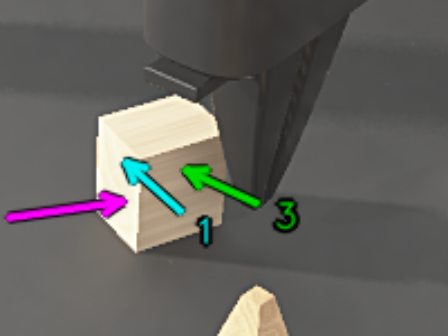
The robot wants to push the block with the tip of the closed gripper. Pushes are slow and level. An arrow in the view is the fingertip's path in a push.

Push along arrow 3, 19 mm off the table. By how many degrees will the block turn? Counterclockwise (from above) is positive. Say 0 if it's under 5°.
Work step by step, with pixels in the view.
The push goes from (256, 203) to (186, 170).
In the view, it goes mostly left.
The center of mass is at (161, 171). Projected to the push's height, it's at (160, 178).
The push's line passes above the center of mass.
Pushing left, above the center of mass, turns it counterclockwise.
Answer: 24
